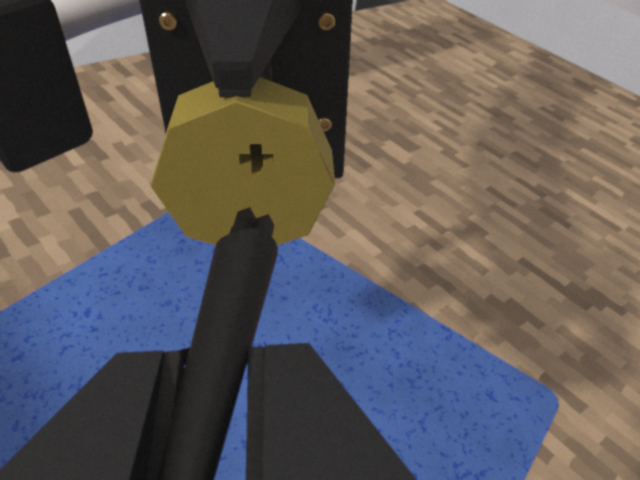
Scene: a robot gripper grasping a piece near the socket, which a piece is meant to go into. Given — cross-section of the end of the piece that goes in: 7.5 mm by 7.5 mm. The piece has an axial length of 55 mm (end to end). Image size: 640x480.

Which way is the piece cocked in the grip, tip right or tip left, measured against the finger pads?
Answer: Right
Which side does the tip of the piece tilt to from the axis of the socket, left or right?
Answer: Right
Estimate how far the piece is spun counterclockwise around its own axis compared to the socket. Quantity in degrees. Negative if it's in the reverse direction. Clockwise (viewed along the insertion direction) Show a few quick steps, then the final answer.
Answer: Across its tip, its midline runs from [234, 231] to [272, 218]
Matched to the socket, that would run from [232, 224] to [274, 225]
So it's rolled about 23° counterclockwise
Answer: 23
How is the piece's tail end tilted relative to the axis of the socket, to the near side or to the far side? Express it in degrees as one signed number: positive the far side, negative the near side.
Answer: -4
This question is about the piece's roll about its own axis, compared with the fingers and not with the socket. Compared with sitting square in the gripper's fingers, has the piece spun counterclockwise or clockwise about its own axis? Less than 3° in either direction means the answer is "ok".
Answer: Counterclockwise
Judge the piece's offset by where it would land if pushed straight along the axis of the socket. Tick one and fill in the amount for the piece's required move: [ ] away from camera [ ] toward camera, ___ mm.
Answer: Away from camera, 6.1 mm
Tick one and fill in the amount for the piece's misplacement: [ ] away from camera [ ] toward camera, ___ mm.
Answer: Toward camera, 6.1 mm
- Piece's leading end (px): [253, 224]
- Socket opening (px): [256, 159]
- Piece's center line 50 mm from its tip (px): [188, 468]
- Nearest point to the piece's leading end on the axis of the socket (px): [248, 250]
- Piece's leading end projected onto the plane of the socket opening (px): [260, 136]
